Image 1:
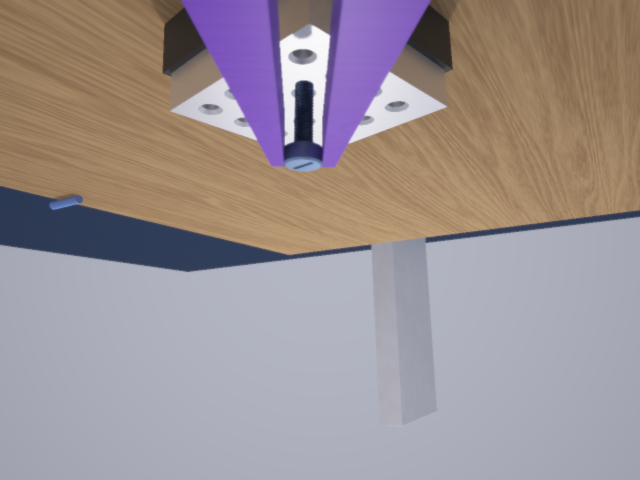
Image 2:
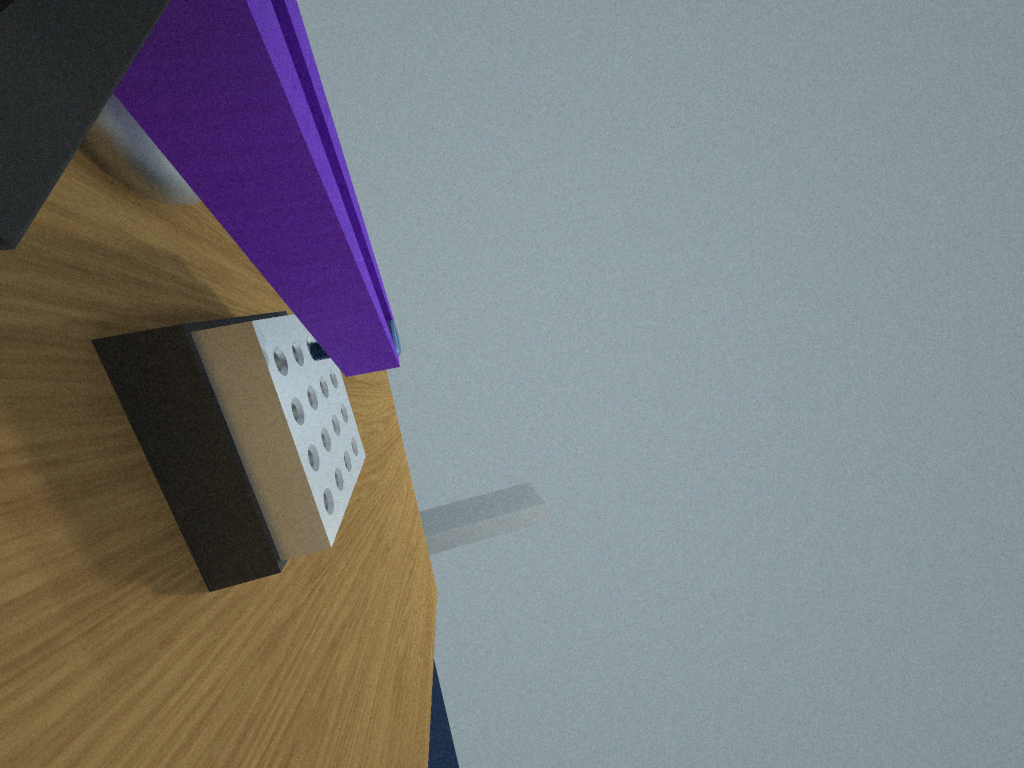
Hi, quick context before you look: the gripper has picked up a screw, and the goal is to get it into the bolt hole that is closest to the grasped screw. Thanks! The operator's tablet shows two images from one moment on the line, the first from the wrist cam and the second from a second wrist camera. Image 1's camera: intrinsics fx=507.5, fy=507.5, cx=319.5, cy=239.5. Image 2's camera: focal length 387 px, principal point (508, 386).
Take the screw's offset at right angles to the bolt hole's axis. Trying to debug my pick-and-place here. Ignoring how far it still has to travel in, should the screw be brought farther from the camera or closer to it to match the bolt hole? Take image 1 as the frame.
Farther
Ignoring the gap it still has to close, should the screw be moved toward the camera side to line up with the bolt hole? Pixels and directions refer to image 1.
No
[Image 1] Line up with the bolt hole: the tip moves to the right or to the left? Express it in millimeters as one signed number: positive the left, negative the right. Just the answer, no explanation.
0
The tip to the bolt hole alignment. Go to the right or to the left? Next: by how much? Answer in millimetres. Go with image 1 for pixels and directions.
0 mm
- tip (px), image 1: (304, 84)
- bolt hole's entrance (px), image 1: (302, 56)
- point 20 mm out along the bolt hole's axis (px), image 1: (303, 117)
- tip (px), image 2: (312, 351)
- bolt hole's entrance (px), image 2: (281, 361)
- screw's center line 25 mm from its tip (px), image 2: (395, 337)
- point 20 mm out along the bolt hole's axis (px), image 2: (348, 348)
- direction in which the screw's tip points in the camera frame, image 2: [-0.97, 0.19, -0.14]
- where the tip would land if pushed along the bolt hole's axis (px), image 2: (279, 358)
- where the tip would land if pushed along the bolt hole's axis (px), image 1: (303, 54)
